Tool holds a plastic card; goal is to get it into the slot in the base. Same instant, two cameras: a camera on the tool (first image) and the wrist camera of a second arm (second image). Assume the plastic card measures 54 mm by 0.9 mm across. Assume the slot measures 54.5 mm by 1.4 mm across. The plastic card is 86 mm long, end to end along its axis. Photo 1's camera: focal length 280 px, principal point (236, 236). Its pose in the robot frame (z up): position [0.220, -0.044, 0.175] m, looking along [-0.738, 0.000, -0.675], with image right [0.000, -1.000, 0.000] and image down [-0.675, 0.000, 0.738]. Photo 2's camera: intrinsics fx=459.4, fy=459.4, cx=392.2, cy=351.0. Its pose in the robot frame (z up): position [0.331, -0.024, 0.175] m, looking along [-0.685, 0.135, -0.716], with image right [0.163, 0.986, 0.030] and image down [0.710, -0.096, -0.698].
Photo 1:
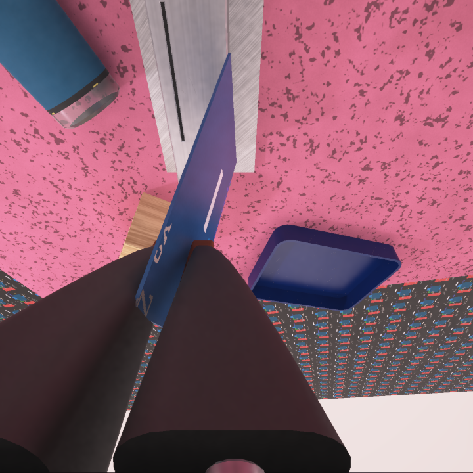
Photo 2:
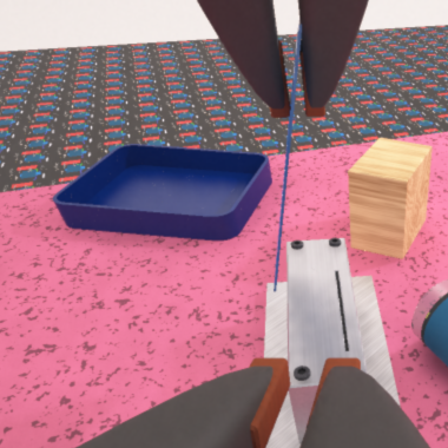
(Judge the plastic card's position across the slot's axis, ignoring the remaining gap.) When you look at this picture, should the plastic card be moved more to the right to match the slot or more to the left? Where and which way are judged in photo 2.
right
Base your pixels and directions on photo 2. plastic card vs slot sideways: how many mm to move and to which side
25.4 mm, right
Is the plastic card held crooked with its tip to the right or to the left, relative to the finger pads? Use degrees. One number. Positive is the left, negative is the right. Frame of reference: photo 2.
13.0
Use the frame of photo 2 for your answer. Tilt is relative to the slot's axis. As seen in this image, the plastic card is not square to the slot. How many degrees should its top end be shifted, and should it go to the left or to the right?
13.6 degrees, to the left
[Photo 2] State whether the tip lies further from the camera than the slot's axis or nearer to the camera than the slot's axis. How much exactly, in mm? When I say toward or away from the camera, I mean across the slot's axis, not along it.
9.0 mm further
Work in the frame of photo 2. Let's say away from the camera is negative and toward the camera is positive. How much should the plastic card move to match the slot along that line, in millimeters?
+9.0 mm
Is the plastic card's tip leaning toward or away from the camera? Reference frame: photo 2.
It's leaning toward the camera.
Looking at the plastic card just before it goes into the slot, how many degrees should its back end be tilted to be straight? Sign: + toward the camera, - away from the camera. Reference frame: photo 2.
+17.4°
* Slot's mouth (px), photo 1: (174, 83)
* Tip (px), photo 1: (233, 118)
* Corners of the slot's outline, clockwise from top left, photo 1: (160, 5), (164, 5), (184, 139), (181, 139)
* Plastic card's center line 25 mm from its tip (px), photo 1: (218, 165)
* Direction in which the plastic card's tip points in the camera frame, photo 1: [0.22, -0.89, 0.40]
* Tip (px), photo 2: (276, 269)
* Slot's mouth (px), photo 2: (341, 306)
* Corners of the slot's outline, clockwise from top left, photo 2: (335, 271), (338, 271), (348, 348), (345, 349)
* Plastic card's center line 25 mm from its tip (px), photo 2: (282, 208)
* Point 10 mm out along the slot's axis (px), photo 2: (340, 288)
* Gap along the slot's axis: 16.4 mm
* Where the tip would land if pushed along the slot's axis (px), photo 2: (281, 299)
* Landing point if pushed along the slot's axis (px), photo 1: (233, 102)
